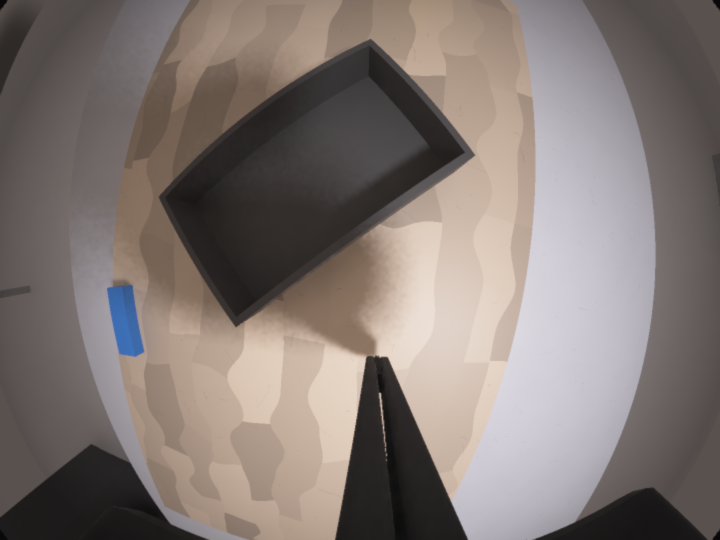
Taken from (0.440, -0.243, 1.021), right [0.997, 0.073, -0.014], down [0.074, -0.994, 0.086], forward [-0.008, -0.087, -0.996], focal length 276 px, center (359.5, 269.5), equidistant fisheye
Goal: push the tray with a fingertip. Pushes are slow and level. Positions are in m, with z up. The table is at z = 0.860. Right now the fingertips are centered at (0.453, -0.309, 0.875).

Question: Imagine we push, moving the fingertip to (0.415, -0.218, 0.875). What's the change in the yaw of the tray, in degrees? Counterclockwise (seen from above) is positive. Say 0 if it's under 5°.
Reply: 0

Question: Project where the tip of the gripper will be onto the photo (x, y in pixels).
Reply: (319, 196)
